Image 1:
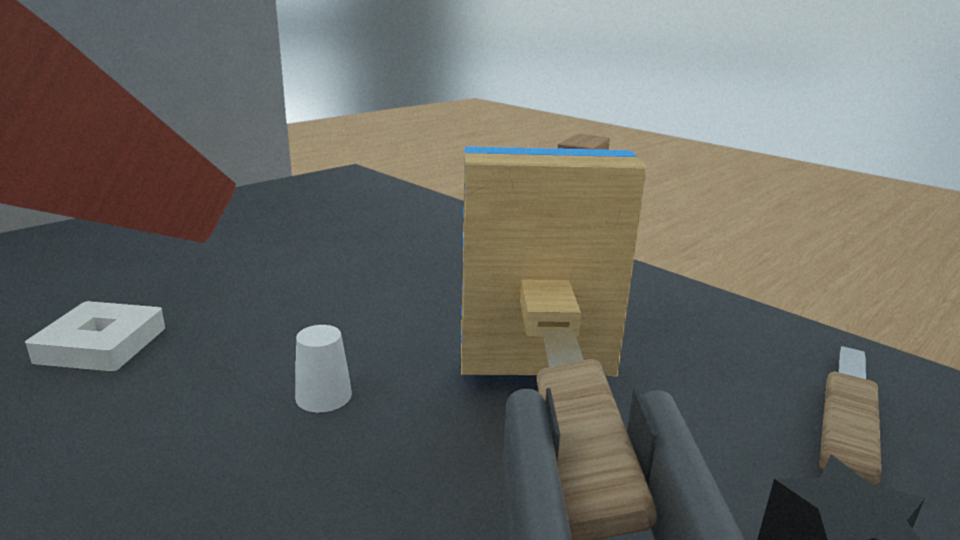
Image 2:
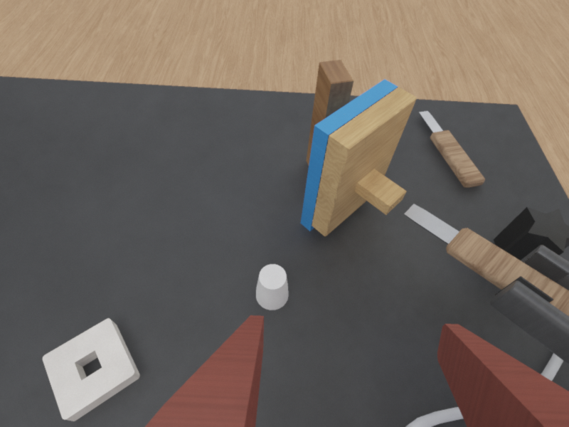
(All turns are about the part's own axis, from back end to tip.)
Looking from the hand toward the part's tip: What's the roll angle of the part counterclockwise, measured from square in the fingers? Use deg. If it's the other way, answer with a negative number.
14
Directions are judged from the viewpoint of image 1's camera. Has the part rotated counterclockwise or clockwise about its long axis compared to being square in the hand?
Counterclockwise
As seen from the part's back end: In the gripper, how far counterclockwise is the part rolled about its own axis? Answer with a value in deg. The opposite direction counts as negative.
14
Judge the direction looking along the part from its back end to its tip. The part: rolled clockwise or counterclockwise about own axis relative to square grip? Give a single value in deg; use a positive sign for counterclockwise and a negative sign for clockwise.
14
